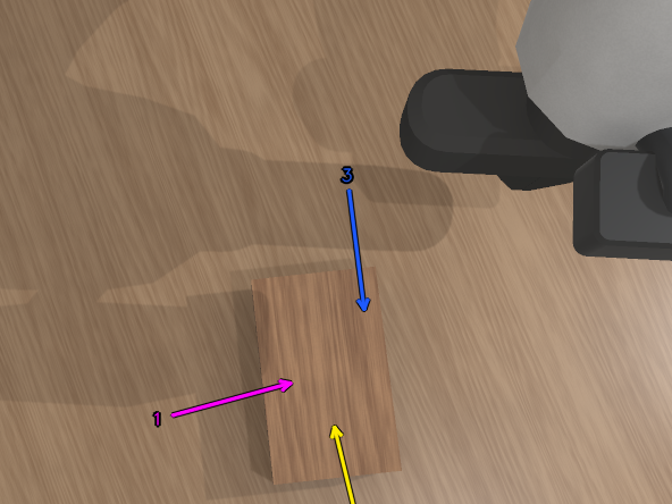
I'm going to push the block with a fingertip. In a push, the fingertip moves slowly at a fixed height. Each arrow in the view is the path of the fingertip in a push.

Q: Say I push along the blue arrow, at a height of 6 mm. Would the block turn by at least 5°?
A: Yes
